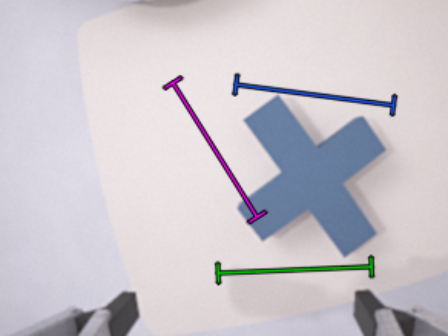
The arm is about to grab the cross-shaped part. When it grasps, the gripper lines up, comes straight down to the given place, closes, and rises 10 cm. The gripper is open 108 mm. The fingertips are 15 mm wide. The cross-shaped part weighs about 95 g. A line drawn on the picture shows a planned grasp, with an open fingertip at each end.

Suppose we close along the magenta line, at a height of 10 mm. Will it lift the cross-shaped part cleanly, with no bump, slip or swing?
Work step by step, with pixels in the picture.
Open fingertips: [172, 82] and [257, 217]
Way in: a finger hits the cross-shaped part at [256, 234].
Answer: No.
